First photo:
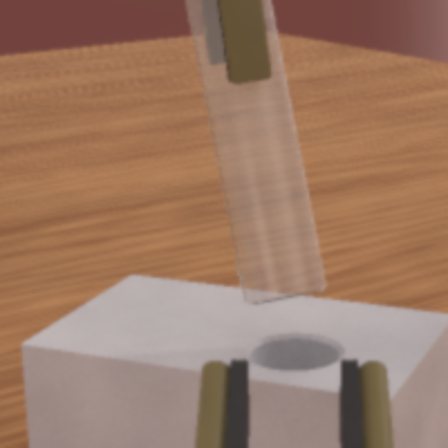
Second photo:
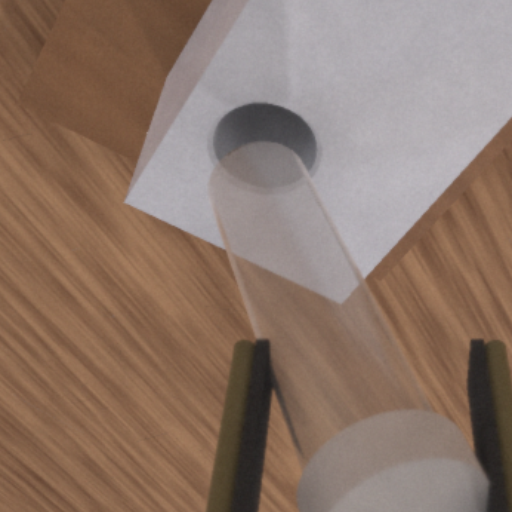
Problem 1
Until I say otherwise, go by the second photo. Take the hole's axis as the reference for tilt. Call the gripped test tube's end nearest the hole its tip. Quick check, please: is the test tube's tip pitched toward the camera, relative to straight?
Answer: No
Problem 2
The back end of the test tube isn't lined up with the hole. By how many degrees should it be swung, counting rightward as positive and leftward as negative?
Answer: -17.4°
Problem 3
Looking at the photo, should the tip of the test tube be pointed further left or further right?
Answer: It should be pointed further right.
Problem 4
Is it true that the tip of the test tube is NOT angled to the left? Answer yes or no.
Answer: no
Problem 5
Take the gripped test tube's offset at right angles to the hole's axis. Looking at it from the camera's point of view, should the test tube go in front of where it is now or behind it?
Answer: behind
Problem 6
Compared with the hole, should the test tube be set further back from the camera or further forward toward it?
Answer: Further back
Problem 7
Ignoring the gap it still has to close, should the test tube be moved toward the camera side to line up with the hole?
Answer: No
